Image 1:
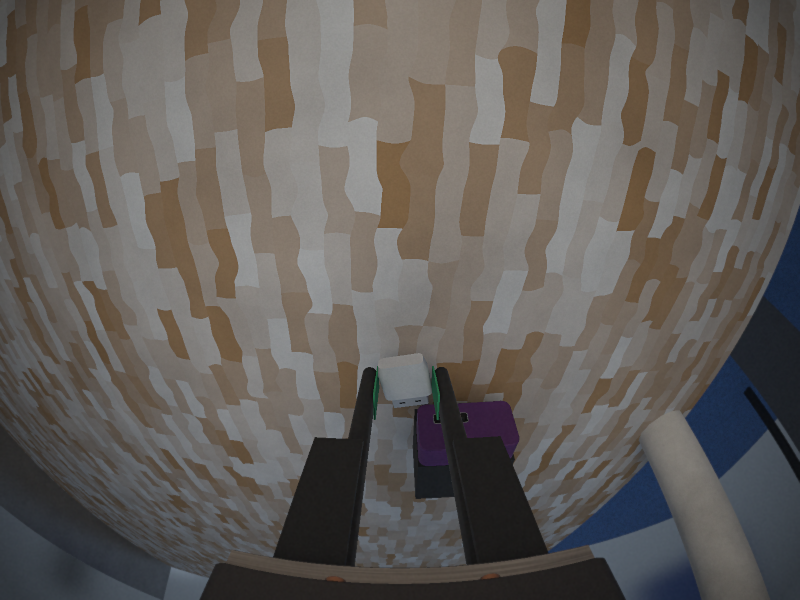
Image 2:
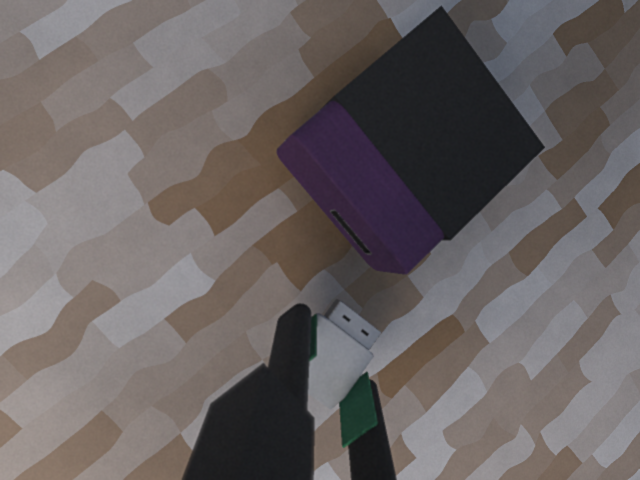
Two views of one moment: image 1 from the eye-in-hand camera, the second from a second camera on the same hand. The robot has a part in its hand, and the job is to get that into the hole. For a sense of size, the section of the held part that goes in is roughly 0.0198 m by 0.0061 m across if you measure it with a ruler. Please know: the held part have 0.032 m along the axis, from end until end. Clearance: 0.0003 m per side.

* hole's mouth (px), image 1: [450, 418]
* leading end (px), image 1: [411, 402]
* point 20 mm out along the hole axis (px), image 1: [454, 396]
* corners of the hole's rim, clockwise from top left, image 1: [433, 414], [466, 412], [468, 421], [434, 423]
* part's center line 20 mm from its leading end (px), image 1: [404, 377]
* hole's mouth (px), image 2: [350, 232]
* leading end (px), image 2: [359, 315]
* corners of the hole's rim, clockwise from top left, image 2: [330, 211], [335, 210], [371, 253], [365, 253]
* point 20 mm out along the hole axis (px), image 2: [310, 269]
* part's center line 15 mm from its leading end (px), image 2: [334, 349]
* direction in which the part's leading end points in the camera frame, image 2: [0.60, -0.79, 0.14]
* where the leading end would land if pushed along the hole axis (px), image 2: [393, 282]
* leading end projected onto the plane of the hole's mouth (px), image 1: [410, 420]
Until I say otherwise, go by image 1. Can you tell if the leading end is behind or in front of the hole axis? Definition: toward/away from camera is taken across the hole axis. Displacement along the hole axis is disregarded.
in front
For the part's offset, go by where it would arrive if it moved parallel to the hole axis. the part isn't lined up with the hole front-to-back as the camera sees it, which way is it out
forward, toward the camera
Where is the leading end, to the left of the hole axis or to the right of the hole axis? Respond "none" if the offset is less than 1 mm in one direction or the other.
left
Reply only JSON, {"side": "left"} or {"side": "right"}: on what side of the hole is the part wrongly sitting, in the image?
{"side": "left"}
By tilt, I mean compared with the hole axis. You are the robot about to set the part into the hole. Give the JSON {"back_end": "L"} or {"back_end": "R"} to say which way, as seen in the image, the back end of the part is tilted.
{"back_end": "L"}
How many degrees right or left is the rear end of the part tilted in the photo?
10.9° left.
